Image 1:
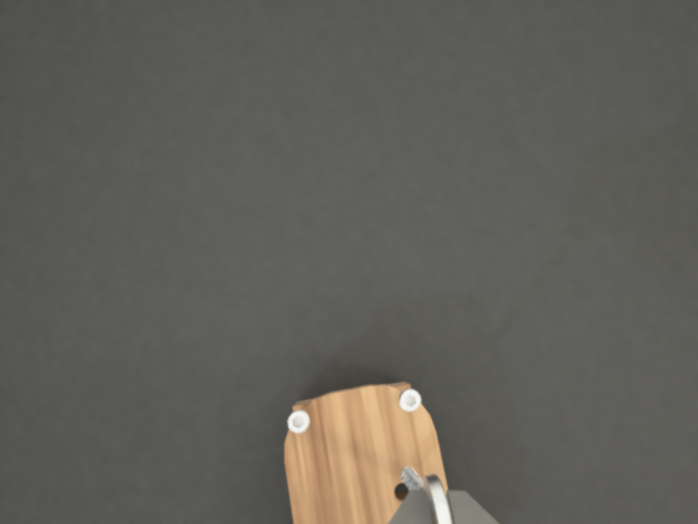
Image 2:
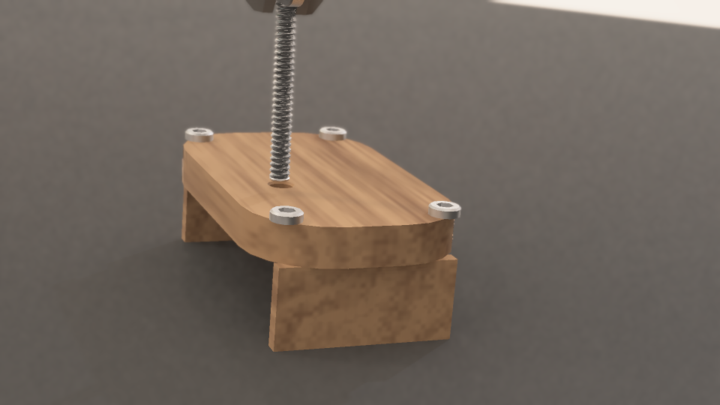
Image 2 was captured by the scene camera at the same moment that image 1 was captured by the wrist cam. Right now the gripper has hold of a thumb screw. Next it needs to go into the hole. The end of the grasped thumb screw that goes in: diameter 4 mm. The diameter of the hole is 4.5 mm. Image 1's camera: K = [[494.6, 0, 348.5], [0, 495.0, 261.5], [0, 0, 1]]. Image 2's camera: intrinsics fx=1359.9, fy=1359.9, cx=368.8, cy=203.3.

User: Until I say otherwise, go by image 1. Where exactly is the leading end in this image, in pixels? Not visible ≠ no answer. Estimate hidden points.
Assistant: [407, 474]

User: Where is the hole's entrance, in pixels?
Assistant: [402, 492]

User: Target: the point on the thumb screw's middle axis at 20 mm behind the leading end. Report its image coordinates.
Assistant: [421, 493]

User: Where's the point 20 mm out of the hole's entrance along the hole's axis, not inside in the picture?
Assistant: [413, 515]

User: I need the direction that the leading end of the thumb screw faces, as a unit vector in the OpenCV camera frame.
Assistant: [-0.04, 0.21, 0.98]

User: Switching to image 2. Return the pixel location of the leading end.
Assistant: [279, 179]

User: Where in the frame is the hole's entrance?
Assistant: [281, 184]

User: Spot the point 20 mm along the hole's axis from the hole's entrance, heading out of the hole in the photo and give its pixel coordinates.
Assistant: [287, 83]

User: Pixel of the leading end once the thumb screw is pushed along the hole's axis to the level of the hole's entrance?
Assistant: [278, 191]

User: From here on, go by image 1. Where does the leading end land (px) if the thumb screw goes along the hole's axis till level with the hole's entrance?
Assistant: [406, 472]

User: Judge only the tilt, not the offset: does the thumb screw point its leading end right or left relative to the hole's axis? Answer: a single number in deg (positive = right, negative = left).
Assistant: -1.4

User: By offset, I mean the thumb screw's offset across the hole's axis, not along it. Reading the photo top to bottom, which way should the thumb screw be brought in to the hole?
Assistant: Toward the bottom

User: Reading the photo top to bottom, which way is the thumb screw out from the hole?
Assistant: Toward the top

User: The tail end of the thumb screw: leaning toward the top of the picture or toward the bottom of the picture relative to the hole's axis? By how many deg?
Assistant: up, 1.1°

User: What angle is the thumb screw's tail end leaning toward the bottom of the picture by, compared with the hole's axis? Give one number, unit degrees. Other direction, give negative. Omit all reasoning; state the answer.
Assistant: -1.1

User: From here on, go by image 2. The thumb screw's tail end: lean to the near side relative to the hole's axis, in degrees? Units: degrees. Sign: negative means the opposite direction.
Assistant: +1.3
